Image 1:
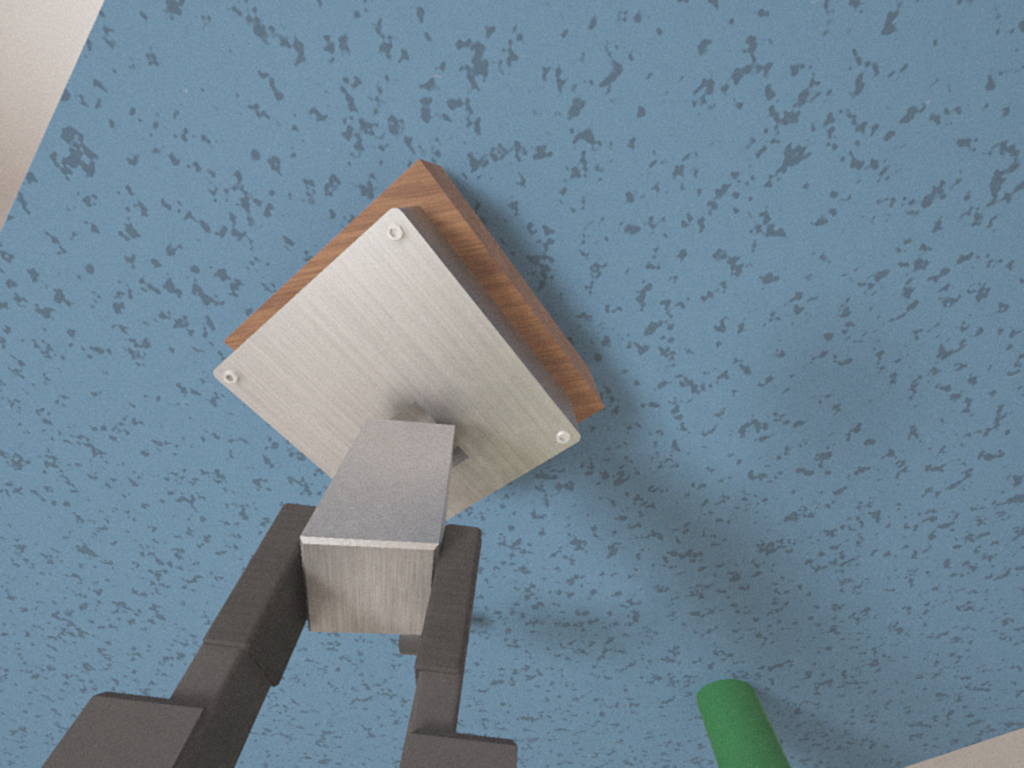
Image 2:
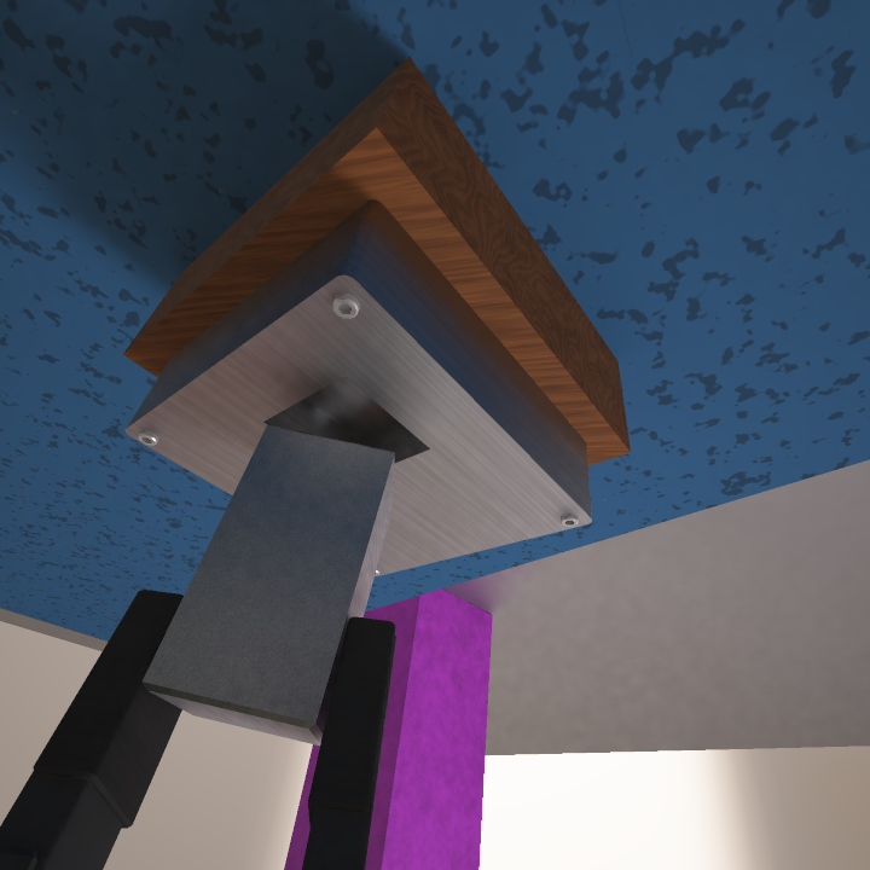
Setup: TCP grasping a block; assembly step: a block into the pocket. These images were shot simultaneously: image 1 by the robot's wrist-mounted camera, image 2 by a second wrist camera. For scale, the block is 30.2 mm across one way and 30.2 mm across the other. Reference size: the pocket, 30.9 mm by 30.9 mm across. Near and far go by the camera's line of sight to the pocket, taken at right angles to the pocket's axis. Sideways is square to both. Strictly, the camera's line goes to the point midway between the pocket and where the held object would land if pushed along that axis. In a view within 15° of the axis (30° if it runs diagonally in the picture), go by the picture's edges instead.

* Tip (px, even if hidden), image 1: (410, 456)
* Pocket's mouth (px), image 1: (413, 450)
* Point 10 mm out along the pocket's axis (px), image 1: (406, 466)
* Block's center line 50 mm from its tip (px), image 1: (377, 567)
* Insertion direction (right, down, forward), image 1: [0.01, -0.43, 0.90]
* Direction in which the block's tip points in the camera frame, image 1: [-0.06, -0.39, 0.92]
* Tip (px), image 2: (335, 470)
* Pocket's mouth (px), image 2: (347, 435)
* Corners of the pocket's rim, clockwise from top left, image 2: (263, 421), (344, 375), (430, 449), (348, 481)
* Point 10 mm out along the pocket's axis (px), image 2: (338, 466)
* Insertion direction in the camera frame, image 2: [0.12, -0.77, 0.63]
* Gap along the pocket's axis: 8.9 mm
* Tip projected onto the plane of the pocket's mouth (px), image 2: (343, 442)
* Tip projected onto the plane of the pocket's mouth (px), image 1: (416, 443)

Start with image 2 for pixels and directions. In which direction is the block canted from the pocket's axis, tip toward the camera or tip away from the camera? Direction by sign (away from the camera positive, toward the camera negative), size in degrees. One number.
-4

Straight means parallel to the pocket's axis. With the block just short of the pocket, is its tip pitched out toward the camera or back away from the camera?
Out toward the camera

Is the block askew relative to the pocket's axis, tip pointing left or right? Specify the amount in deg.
Right, 3°

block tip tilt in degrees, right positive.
3

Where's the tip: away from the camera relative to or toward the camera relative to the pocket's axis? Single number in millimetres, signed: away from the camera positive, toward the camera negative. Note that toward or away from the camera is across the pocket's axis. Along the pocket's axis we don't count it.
3.6

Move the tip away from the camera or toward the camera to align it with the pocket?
Toward

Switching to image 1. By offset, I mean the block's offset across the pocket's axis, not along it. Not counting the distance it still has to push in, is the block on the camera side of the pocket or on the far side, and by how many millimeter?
On the camera side, 3.6 mm.
